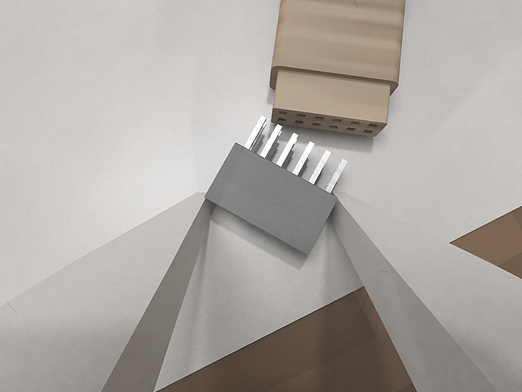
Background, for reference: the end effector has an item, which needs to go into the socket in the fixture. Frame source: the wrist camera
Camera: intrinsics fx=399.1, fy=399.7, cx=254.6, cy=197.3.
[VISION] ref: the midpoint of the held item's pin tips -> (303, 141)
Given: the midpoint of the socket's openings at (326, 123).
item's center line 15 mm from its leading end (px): (277, 186)
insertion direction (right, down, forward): [0.14, -0.98, 0.17]
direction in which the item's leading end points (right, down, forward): [0.49, -0.87, 0.08]
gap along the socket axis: 6.4 mm
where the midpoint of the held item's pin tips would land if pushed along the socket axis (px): (305, 119)
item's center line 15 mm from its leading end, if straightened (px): (296, 192)

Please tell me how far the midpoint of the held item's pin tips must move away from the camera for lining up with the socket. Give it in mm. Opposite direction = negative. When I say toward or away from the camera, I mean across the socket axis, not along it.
0.9

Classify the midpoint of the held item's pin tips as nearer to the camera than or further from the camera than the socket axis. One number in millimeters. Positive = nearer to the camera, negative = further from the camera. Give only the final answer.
0.9

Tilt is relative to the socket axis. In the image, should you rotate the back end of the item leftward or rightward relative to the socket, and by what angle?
Rightward, 21°

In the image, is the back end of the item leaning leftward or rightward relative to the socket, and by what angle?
Leftward, 21°

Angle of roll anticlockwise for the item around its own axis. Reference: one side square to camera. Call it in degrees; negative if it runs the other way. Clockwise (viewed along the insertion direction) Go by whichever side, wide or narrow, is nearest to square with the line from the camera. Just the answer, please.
2

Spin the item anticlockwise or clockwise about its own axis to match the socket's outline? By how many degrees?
1° clockwise

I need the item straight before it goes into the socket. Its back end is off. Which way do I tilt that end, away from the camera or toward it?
Toward the camera.

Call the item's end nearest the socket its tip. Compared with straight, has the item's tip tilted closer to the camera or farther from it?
Closer to the camera.
